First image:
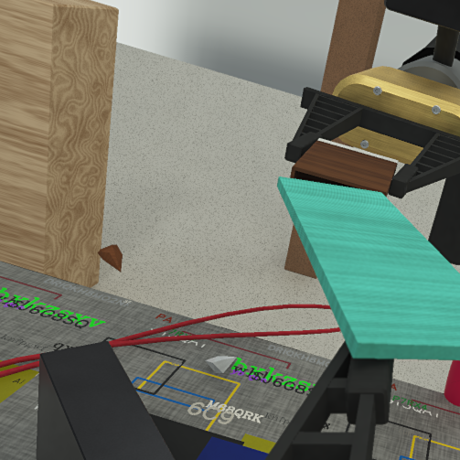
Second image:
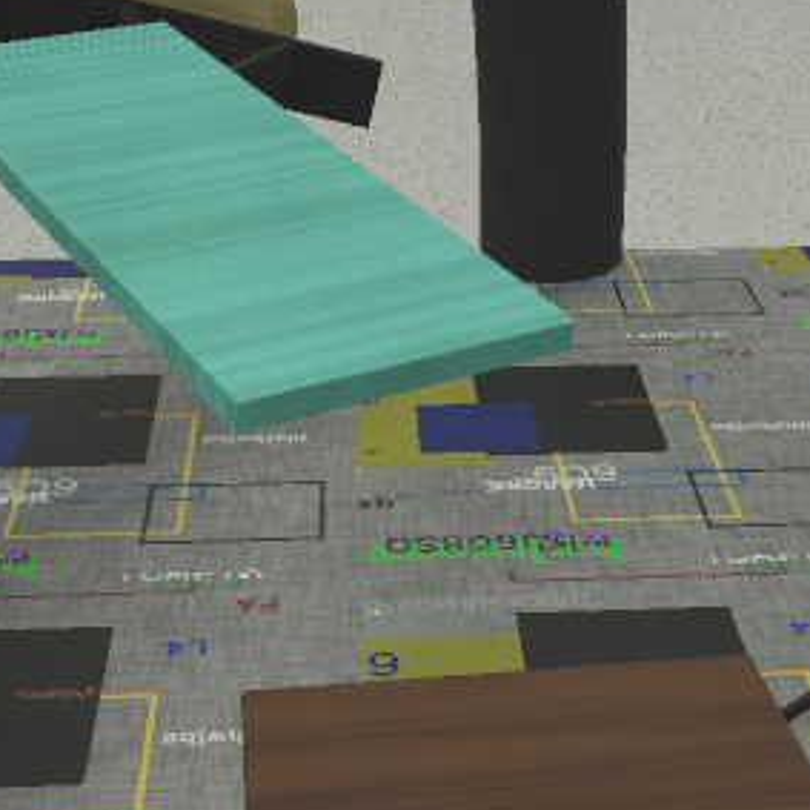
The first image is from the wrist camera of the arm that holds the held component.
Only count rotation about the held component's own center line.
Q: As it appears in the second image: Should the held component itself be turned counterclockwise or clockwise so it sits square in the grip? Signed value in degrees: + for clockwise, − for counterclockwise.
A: 15.6

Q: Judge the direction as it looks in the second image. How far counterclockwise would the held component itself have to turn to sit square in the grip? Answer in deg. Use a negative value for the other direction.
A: -15.6

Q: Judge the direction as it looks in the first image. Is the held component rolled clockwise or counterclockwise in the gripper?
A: clockwise

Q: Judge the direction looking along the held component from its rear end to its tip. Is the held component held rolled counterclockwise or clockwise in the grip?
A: clockwise
